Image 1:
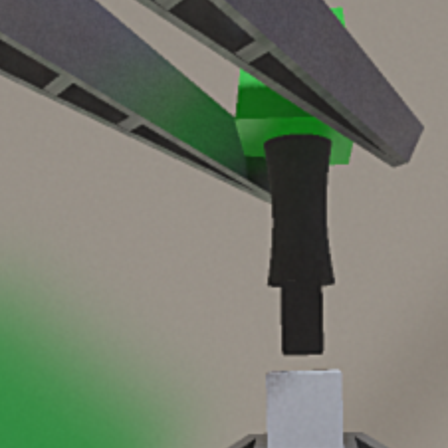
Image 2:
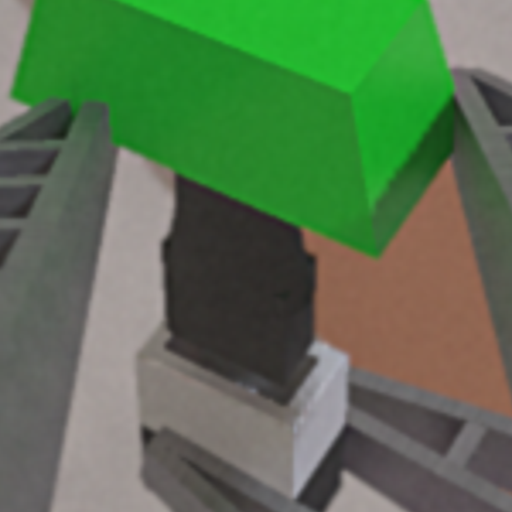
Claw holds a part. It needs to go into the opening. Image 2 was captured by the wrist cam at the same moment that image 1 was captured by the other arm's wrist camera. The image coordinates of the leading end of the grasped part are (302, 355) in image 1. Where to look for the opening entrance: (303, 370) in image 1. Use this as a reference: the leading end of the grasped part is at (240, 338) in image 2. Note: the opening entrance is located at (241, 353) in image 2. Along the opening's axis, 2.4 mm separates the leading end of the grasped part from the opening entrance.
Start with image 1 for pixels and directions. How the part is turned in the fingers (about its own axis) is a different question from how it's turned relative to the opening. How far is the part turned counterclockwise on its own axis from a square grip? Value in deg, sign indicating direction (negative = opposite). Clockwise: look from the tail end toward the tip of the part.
-31
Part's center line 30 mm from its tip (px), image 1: (298, 159)
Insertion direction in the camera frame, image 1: [0.02, 1.00, 0.02]
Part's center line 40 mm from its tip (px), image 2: (234, 53)
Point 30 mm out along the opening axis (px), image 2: (237, 150)
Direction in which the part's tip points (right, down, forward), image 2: [0.01, 0.74, 0.67]
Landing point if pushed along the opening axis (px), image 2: (240, 353)
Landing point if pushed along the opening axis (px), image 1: (303, 370)

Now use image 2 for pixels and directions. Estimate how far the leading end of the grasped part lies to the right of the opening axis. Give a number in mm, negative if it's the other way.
0

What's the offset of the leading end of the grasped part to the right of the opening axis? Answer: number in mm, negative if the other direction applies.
0

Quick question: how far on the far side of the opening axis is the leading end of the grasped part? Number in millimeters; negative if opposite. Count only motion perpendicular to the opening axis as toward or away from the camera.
0
